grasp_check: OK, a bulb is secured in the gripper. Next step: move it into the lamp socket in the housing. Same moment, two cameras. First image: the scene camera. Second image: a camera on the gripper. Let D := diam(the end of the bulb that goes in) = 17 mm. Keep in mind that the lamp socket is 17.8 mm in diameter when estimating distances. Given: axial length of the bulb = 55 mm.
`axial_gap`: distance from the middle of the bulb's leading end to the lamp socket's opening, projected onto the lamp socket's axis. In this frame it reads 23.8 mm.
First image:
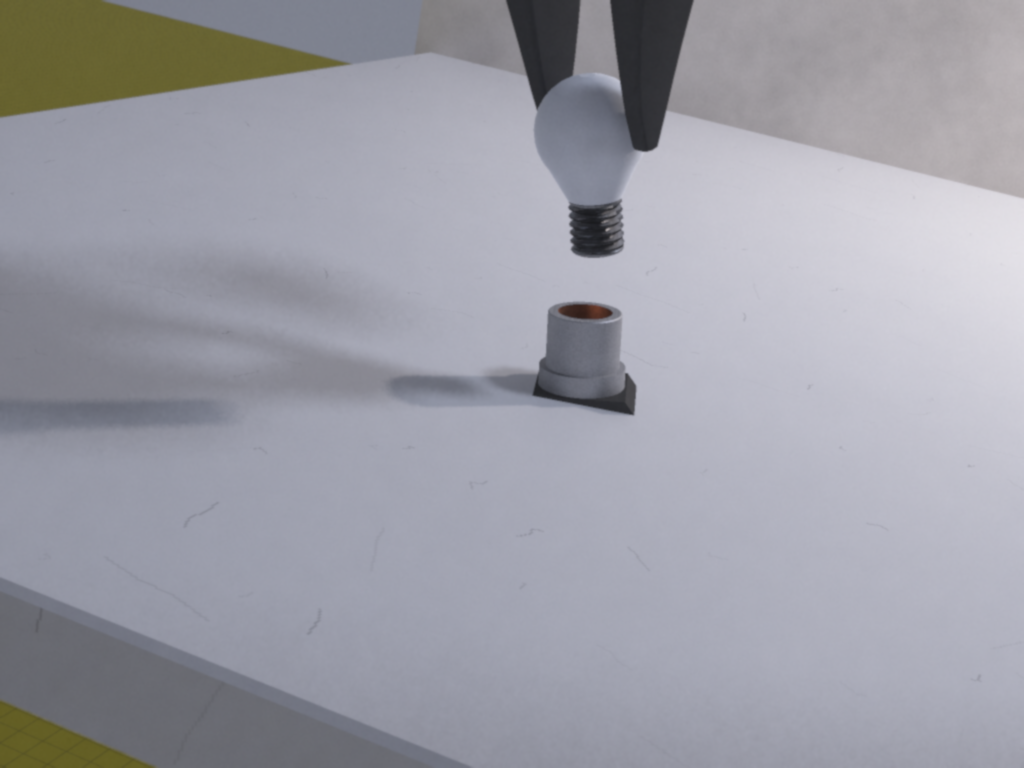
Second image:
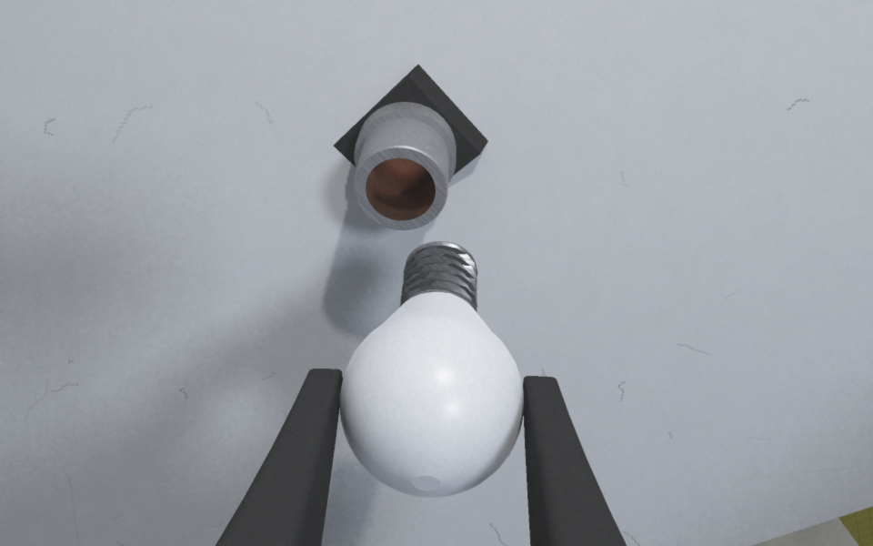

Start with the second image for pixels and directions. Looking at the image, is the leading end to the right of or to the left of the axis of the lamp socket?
Right
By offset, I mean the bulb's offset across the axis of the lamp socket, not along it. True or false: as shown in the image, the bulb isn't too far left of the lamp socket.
True
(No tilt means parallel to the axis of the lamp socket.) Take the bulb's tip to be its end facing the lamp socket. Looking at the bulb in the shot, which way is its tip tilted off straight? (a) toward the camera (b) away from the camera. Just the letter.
a
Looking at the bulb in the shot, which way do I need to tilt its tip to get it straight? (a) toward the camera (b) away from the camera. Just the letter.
b
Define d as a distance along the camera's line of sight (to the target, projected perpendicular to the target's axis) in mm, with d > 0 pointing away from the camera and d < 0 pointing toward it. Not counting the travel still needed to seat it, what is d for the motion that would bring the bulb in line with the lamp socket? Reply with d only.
-6.1
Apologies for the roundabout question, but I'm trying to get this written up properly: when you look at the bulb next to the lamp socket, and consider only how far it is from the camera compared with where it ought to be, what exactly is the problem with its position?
It's too far from the camera
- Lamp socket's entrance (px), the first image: (585, 311)
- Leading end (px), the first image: (597, 249)
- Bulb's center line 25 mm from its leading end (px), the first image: (593, 171)
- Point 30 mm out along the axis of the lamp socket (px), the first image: (590, 220)
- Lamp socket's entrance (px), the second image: (400, 190)
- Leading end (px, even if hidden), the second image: (441, 267)
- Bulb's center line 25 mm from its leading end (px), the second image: (435, 350)
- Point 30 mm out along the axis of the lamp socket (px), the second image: (390, 255)
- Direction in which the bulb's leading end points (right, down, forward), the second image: [0.05, -0.67, 0.74]
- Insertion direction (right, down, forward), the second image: [0.03, -0.57, 0.82]
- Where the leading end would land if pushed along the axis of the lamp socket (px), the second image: (443, 215)
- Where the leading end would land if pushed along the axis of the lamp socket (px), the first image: (593, 323)
